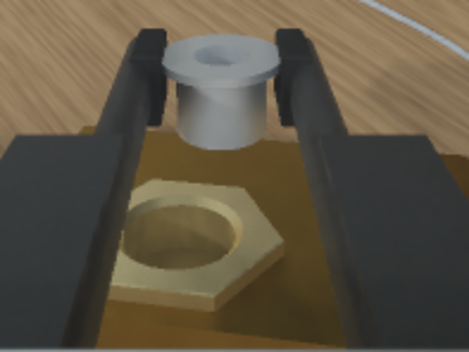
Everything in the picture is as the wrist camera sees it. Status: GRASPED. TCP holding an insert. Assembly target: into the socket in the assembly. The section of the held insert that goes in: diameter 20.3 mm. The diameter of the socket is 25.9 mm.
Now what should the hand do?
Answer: Shift the insert 10.0 mm left and 6.3 mm towards the camera. Then push it straight in.

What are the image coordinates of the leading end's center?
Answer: (222, 128)

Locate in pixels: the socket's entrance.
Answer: (179, 228)

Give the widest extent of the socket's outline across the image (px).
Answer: 113

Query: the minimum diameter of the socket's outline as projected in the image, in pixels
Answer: 65

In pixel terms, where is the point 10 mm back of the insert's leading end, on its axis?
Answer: (221, 88)

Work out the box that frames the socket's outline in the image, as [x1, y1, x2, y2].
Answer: [122, 198, 235, 264]

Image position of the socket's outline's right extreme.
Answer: (235, 227)

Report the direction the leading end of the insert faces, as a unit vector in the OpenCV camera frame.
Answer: [0.01, 0.96, 0.28]

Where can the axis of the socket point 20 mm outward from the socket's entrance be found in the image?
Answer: (177, 149)

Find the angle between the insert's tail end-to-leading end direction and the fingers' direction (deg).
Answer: 88

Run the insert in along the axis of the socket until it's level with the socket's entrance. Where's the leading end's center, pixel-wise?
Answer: (222, 212)

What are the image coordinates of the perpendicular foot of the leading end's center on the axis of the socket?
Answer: (177, 141)
